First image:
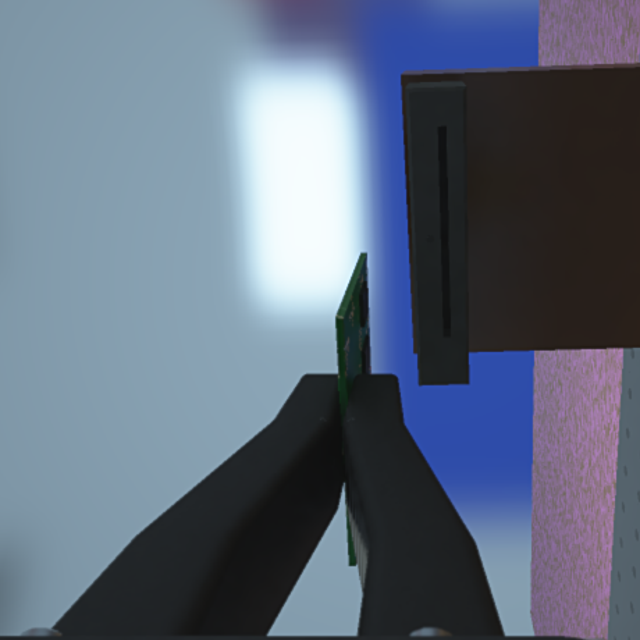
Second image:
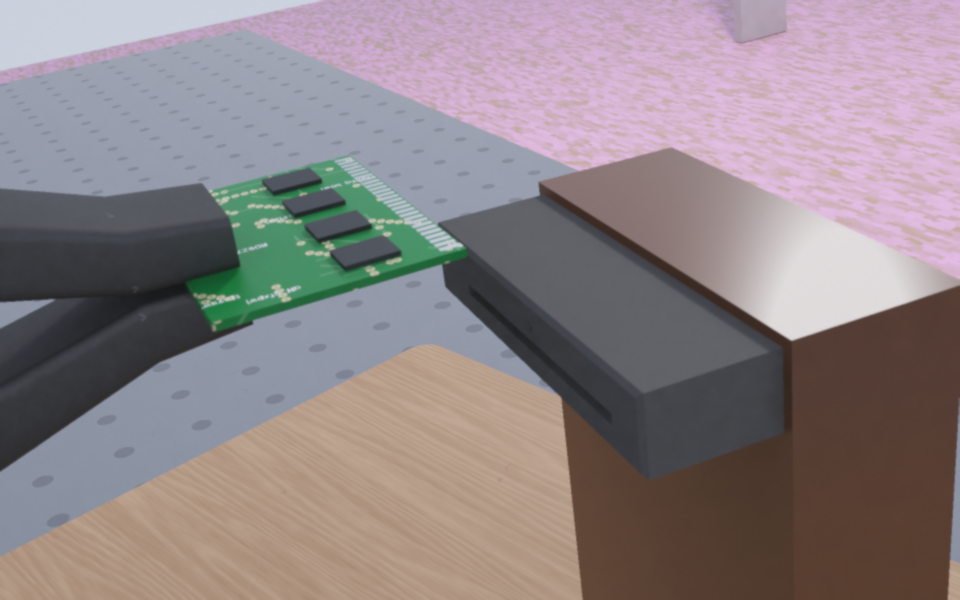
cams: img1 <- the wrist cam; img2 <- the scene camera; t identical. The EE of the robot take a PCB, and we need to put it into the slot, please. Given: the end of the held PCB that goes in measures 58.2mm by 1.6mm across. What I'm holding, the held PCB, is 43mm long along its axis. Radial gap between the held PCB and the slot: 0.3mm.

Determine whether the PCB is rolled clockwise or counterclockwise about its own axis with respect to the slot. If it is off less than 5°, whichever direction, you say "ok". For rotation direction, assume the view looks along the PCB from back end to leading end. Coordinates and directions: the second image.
ok

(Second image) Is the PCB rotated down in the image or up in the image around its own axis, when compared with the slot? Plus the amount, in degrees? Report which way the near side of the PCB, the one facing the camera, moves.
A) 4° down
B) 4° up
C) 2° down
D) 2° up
C
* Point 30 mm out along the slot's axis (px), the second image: [370, 395]
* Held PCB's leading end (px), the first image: [367, 356]

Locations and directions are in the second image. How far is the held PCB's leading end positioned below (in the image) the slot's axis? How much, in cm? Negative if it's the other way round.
-3.2
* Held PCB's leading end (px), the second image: [402, 200]
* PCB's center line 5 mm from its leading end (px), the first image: [365, 364]

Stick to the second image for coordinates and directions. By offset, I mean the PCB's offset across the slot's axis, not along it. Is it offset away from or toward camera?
Away

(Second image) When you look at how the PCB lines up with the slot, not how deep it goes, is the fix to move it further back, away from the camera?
No
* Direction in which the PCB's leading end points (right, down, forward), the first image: [0.00, -0.32, 0.95]
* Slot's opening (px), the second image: [531, 346]
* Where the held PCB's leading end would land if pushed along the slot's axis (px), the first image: [371, 338]

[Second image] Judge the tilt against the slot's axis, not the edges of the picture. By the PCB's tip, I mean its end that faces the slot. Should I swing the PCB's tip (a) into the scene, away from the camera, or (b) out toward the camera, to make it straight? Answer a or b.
b

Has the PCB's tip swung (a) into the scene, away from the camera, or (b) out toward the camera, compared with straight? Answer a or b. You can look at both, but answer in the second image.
a
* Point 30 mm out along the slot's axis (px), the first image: [447, 279]
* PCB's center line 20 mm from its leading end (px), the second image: [300, 228]
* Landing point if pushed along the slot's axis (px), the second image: [455, 186]
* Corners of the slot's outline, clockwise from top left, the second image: [469, 284], [610, 412], [611, 424], [470, 294]
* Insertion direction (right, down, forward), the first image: [0.00, -0.36, 0.93]

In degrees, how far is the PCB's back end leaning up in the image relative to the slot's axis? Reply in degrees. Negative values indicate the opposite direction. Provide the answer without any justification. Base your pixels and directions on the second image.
-1

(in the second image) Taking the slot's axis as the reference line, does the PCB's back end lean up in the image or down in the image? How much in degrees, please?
1° down
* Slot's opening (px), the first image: [444, 238]

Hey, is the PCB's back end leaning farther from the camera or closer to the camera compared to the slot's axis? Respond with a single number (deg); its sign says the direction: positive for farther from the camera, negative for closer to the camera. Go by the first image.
-2

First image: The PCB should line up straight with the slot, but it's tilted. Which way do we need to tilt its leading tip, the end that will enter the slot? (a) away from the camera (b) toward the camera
b

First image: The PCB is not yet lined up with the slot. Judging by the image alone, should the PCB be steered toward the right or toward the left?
Toward the right

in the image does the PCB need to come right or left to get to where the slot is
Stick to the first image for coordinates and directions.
right
